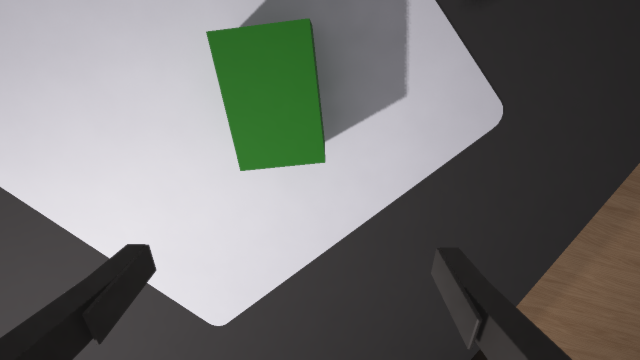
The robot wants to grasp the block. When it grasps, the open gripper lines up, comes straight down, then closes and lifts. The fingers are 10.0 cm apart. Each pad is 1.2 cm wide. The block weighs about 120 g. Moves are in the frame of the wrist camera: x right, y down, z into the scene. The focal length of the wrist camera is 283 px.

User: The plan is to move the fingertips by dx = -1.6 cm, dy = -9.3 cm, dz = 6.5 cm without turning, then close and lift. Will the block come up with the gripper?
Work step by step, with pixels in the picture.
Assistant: Open fingertips: (191, 69) and (361, 70)
Their height above the table: 0.9 cm
Way in: clear.
The fingers overlap it by 3.0 cm from their tips.
Width at the pads: 4.9 cm
Once gripped, the pads press on it about 5° from head-on.
Weight: about 120 g
Center of mass: (276, 97), 1.4 cm horizontally from the middle of where it's gripped
The pads can hold that.
Answer: Yes.
